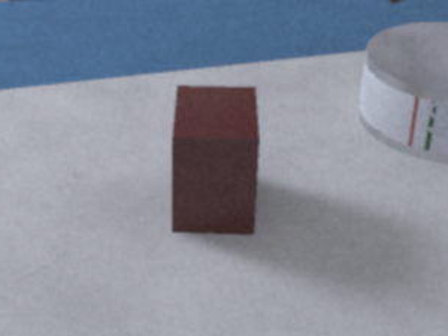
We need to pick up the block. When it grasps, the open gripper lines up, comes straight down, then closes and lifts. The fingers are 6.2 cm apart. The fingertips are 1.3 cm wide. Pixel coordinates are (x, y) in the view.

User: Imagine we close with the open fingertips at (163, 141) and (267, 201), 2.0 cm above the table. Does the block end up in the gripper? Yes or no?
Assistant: Yes
